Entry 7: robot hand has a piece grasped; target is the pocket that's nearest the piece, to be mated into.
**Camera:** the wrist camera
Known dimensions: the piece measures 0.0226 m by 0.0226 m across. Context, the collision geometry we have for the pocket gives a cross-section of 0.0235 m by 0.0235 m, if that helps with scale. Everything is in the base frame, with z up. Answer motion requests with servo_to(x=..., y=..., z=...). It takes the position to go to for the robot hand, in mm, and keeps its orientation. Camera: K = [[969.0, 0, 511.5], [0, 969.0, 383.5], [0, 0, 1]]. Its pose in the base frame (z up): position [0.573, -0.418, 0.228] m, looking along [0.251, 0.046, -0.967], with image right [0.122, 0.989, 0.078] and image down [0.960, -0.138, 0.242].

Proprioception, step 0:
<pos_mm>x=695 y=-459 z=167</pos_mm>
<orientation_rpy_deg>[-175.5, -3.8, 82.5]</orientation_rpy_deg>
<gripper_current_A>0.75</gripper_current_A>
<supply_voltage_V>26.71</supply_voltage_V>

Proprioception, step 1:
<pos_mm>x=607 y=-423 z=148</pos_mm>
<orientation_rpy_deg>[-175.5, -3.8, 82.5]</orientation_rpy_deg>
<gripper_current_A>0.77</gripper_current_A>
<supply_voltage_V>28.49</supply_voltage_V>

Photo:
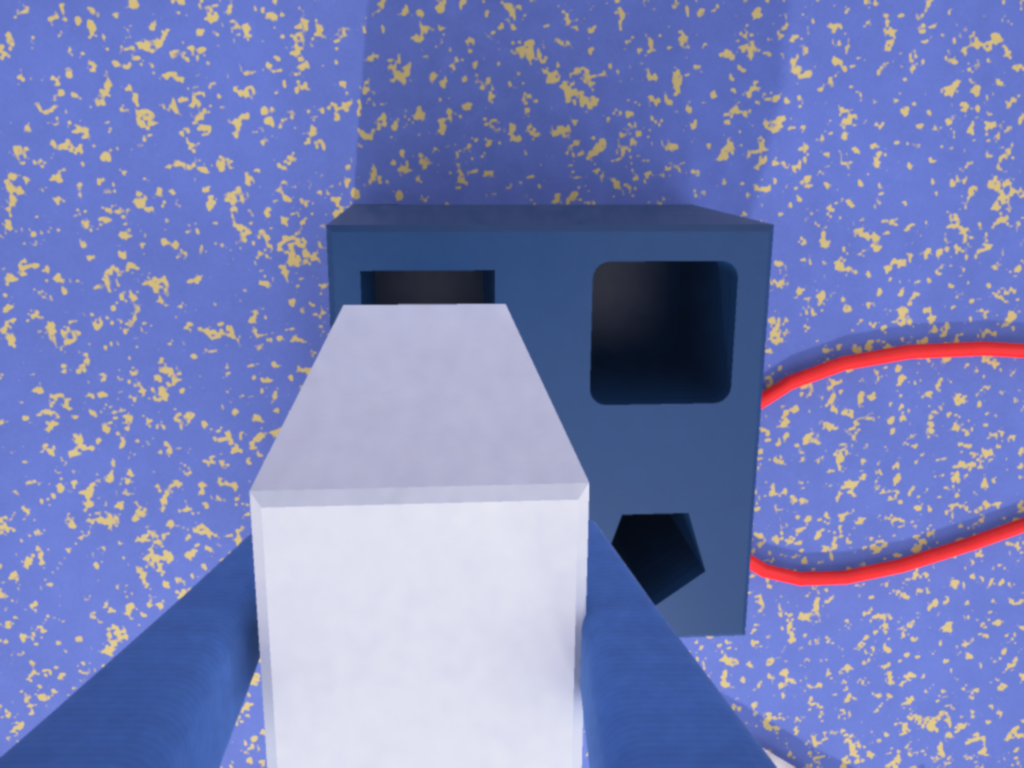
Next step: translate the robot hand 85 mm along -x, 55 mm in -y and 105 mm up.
servo_to(x=522, y=-478, z=253)
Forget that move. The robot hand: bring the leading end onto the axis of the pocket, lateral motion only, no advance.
servo_to(x=607, y=-423, z=148)
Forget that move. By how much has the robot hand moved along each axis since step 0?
x=-88 y=36 z=-19
